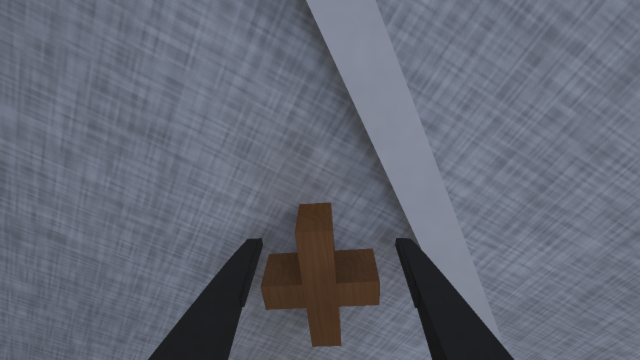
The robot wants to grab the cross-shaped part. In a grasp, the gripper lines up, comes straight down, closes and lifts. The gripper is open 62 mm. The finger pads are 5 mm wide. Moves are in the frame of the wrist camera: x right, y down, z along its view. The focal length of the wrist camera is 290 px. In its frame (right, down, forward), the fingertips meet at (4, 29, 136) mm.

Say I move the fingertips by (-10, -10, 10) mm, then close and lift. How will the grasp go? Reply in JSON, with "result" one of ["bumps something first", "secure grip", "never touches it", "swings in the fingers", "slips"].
{"result": "secure grip"}

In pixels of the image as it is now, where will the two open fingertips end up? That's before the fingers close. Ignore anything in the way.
(246, 218) and (369, 217)

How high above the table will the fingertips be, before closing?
12 mm

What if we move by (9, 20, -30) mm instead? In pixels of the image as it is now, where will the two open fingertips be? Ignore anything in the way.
(270, 313) and (441, 314)

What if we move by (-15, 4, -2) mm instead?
(228, 250) and (363, 250)

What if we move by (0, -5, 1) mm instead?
(263, 230) and (394, 230)

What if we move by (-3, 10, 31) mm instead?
(268, 247) and (376, 247)

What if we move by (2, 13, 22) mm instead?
(273, 256) and (388, 256)
